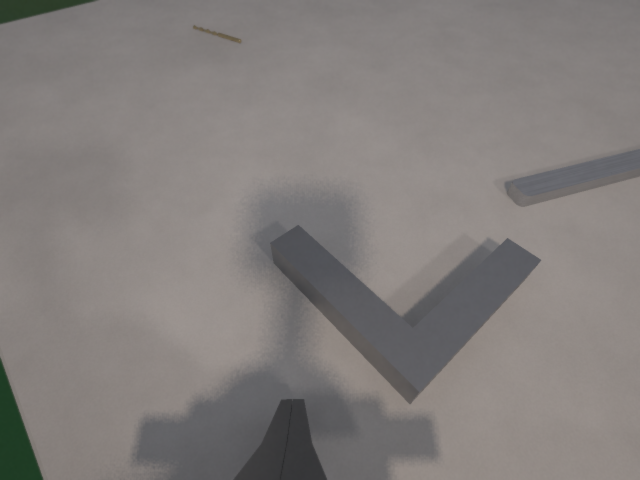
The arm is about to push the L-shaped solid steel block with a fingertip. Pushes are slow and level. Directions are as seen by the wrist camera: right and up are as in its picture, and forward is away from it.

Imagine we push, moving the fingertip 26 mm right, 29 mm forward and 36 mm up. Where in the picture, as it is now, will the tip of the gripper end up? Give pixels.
[353, 297]

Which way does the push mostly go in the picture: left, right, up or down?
up

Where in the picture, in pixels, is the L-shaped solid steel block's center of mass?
[403, 303]

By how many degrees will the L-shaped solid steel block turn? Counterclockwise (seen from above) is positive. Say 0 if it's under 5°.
-14

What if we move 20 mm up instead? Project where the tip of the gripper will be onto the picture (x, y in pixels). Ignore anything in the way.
[292, 352]

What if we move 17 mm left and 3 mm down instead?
[247, 412]

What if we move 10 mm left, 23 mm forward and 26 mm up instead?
[274, 323]

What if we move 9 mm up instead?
[292, 380]
